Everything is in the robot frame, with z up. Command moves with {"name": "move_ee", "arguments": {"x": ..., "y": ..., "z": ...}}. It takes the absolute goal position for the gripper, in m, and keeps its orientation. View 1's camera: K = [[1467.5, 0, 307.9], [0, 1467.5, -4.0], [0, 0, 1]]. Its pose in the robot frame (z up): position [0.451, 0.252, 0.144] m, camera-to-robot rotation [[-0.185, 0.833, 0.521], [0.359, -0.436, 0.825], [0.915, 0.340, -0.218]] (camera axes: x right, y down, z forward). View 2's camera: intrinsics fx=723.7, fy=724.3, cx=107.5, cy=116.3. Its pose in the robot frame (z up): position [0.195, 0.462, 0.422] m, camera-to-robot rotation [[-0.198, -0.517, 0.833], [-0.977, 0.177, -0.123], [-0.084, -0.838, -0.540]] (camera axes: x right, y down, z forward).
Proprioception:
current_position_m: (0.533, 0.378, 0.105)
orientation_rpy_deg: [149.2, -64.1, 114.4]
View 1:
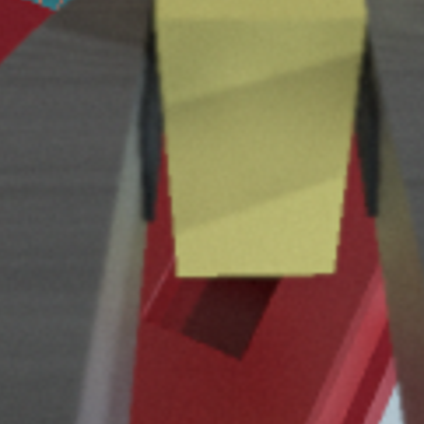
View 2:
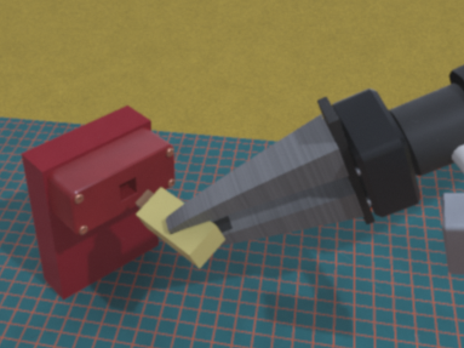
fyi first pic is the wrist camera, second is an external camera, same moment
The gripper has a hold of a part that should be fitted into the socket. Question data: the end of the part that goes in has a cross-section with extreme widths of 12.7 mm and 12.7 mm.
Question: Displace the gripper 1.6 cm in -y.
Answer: {"name": "move_ee", "arguments": {"x": 0.533, "y": 0.362, "z": 0.105}}
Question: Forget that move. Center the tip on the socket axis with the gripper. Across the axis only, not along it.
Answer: {"name": "move_ee", "arguments": {"x": 0.534, "y": 0.376, "z": 0.100}}
